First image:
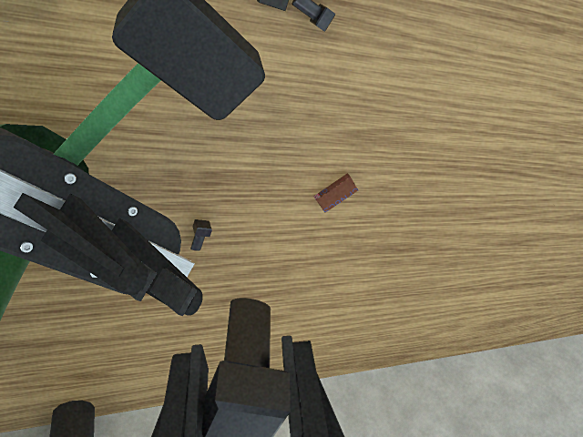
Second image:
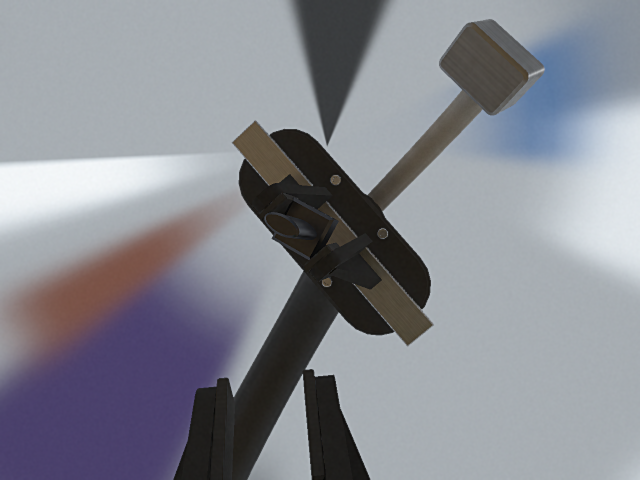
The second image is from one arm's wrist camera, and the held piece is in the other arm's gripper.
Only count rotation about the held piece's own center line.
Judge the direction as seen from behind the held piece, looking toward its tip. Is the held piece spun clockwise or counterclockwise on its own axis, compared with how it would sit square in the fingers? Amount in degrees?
Clockwise, 20°
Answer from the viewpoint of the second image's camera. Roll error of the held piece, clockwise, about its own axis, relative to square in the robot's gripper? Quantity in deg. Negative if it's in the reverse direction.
-20
